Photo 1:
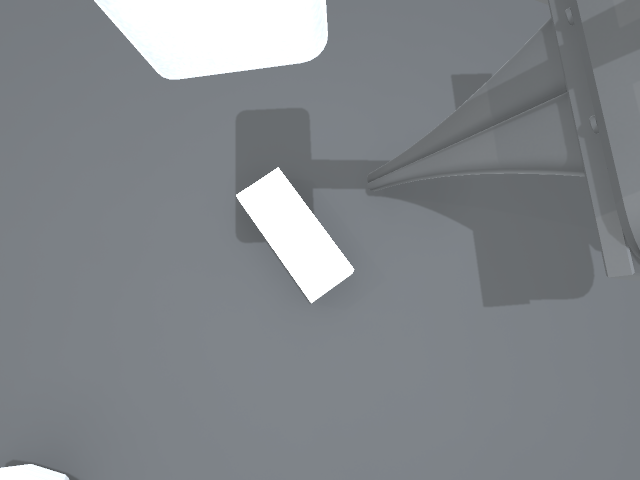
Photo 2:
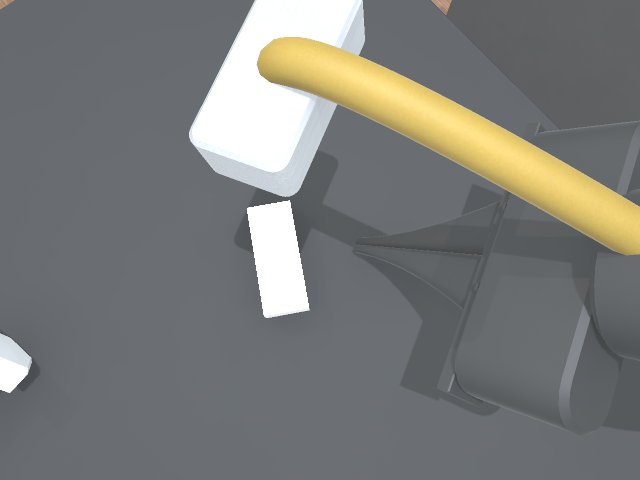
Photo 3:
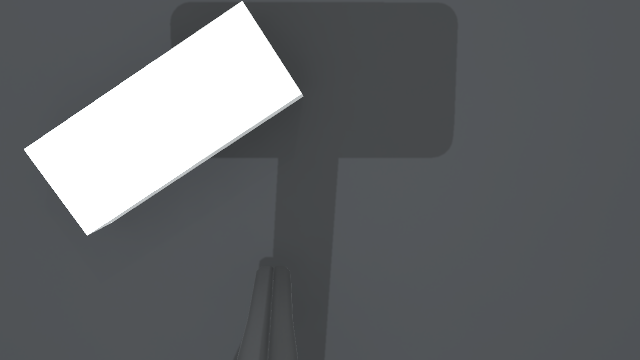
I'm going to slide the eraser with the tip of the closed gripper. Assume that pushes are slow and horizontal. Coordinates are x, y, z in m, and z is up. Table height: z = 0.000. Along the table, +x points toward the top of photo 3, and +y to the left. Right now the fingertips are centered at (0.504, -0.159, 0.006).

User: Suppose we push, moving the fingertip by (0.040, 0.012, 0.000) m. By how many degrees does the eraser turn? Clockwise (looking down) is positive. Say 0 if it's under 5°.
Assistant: -18
